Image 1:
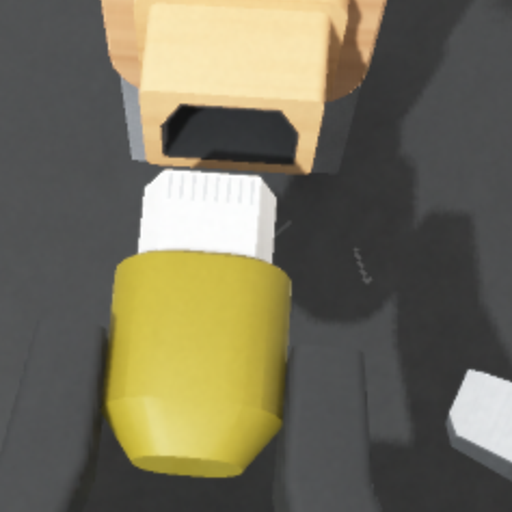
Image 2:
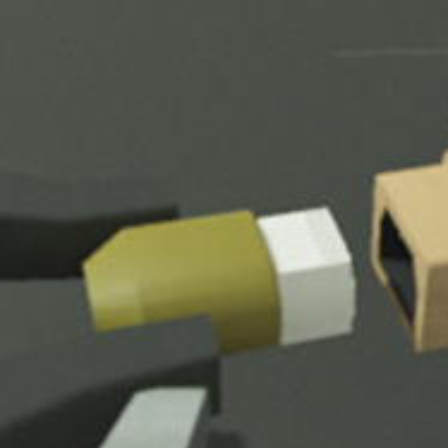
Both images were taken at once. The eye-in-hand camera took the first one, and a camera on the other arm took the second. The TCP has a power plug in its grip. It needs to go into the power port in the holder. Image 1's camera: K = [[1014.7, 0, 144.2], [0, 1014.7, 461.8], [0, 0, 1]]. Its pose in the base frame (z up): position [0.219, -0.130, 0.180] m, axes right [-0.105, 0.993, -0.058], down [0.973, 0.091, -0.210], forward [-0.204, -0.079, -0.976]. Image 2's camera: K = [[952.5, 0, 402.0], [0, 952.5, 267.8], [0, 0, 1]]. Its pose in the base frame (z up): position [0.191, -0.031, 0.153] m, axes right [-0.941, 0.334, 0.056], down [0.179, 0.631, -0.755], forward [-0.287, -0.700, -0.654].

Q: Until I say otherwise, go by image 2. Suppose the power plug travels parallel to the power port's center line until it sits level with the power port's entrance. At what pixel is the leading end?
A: (394, 253)
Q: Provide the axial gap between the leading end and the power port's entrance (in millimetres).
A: 9 mm
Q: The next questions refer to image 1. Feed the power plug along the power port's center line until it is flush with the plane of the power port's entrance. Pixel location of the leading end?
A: (216, 132)
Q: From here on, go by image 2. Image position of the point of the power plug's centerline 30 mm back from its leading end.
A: (133, 300)
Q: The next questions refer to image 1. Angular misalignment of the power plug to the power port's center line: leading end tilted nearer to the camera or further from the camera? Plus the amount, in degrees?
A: Further, 1°
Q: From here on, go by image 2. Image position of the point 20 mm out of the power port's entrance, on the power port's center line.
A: (268, 287)
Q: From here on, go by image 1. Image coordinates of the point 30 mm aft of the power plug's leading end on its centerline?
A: (190, 421)
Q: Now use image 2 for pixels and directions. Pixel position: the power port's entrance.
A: (397, 263)
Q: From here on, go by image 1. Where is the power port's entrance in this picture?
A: (229, 135)
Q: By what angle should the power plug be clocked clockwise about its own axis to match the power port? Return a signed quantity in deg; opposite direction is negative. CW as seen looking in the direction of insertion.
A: -2
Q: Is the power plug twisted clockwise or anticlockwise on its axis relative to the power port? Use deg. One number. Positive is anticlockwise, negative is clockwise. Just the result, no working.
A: -2
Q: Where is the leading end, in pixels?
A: (210, 196)
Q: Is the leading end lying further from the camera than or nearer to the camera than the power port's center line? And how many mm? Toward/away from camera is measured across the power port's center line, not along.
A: 0 mm
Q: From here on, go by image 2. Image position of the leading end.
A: (337, 264)
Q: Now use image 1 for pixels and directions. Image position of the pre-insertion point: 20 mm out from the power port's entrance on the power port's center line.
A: (215, 279)
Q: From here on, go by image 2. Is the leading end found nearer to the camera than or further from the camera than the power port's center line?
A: Further
